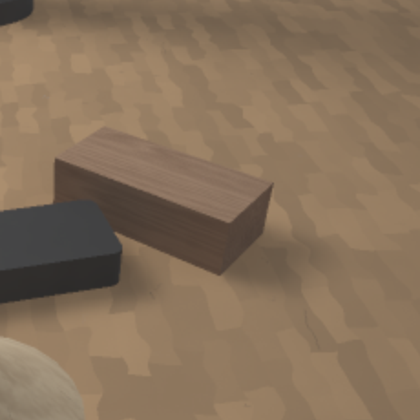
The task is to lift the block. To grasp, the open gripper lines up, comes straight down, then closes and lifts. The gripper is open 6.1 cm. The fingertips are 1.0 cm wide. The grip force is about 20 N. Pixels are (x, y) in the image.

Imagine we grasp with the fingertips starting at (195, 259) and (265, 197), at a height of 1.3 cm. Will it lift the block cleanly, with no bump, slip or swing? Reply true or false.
true
